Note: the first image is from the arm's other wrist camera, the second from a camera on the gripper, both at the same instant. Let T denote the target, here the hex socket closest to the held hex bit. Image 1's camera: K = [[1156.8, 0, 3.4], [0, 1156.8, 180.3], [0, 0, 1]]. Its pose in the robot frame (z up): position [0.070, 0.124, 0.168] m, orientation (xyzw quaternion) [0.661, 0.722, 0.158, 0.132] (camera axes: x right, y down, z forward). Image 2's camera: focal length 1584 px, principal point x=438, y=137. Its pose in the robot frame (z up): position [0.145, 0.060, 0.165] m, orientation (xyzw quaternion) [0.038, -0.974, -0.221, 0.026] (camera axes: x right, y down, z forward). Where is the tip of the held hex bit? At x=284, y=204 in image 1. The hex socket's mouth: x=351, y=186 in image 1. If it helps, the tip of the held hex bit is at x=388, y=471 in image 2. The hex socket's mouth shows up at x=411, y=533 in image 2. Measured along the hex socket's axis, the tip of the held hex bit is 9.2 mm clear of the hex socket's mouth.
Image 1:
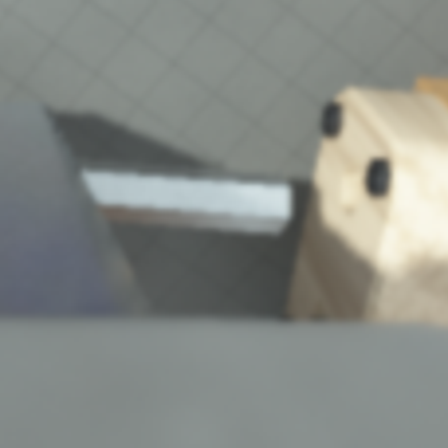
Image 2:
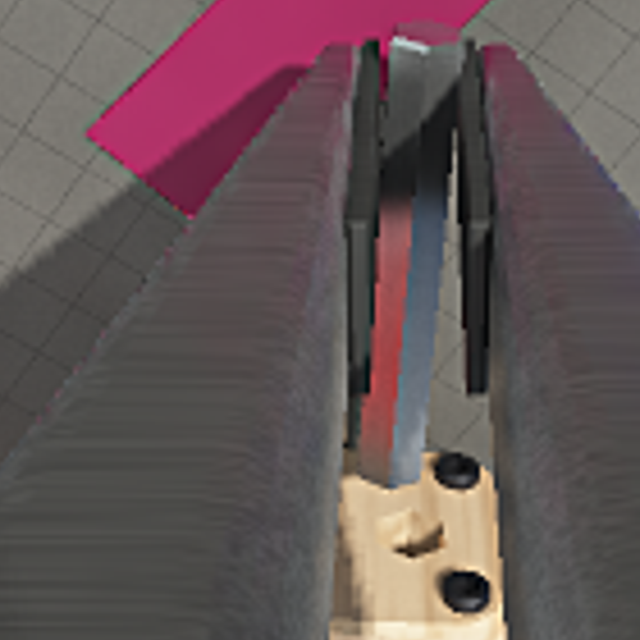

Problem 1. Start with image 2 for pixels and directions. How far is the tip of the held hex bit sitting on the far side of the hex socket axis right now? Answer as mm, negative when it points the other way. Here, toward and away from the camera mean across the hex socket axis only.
-1
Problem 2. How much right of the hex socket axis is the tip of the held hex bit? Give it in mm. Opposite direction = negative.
-3
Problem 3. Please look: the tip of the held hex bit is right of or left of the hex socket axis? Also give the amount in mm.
3 mm left
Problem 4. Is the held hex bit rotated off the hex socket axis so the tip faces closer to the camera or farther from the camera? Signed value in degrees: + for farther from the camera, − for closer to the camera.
0
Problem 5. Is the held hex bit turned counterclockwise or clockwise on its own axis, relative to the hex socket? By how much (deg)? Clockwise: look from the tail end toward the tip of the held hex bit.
1° clockwise
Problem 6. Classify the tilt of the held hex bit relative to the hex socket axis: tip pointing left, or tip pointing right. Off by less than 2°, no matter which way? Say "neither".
neither
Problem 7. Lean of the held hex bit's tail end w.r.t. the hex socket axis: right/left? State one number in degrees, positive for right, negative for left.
0
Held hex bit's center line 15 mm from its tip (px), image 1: x=181, y=196
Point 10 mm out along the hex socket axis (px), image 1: x=282, y=181
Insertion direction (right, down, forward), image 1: [1.00, 0.08, 0.05]
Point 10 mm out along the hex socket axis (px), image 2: x=418, y=464
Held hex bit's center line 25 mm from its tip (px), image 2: x=405, y=283
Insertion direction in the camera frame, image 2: [-0.09, 0.90, 0.43]
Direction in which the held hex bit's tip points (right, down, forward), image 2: [-0.09, 0.90, 0.43]
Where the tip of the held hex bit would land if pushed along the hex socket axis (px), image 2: x=383, y=534
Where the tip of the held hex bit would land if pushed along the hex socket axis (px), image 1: x=347, y=209
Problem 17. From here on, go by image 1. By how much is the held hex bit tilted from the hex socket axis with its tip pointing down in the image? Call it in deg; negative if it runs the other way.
0
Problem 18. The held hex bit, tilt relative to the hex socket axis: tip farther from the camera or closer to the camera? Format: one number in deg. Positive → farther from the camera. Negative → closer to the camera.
0
